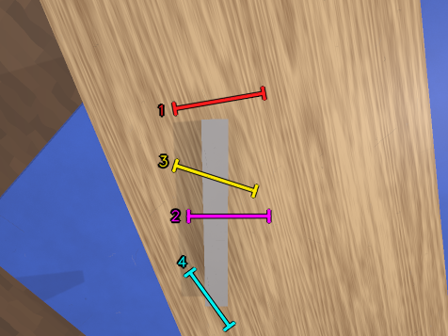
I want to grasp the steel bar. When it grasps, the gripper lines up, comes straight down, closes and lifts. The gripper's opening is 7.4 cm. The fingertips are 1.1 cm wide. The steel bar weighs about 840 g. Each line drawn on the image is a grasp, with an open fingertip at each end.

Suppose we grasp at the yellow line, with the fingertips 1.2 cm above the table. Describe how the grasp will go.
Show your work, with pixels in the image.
Open fingertips: [175, 165] and [254, 191]
Way in: clear.
The fingers overlap it by 1.9 cm from their tips.
Width at the pads: 2.5 cm
Once gripped, the pads press on it about 15° from head-on.
Weight: about 840 g
Center of mass: [216, 217], 3.5 cm horizontally from the middle of where it's gripped
That's more twist than the pads can resist.
Answer: It swings in the fingers, since they grip too far from its center of mass.
